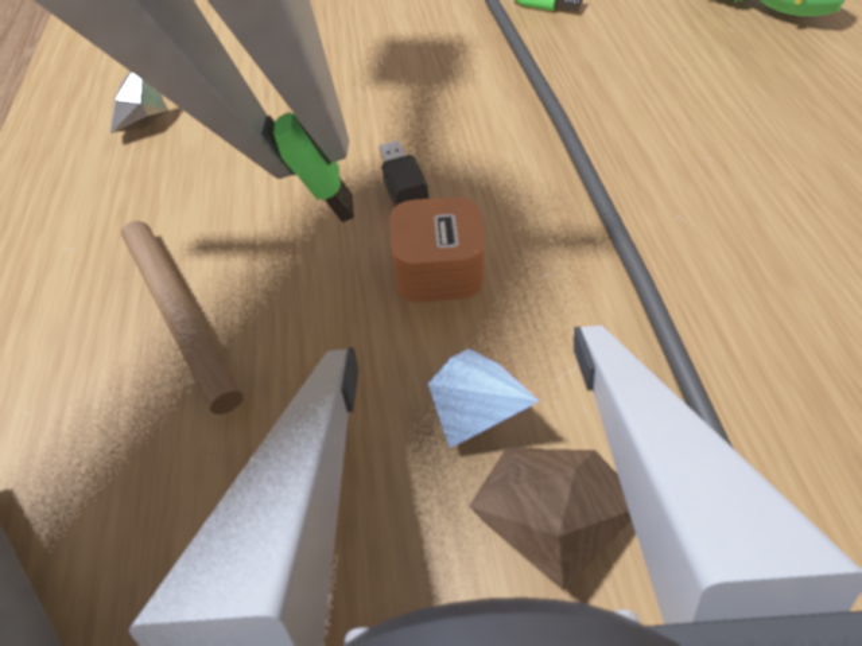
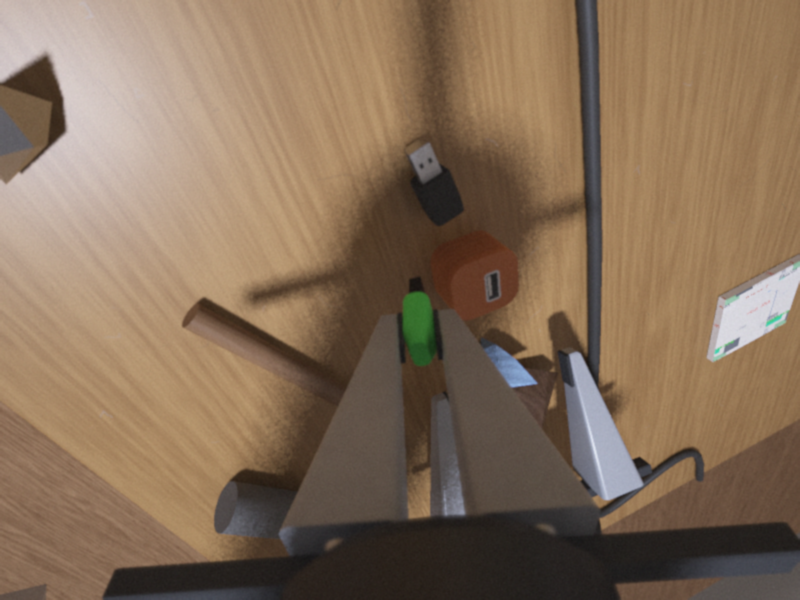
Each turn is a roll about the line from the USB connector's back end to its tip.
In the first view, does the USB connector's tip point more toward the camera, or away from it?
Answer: away
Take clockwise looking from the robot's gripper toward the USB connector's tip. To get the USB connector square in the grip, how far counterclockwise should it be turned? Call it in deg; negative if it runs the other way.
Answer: -8.9
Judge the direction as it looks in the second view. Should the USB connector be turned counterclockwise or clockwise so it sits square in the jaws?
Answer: clockwise
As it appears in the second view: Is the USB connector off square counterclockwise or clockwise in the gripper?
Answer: counterclockwise
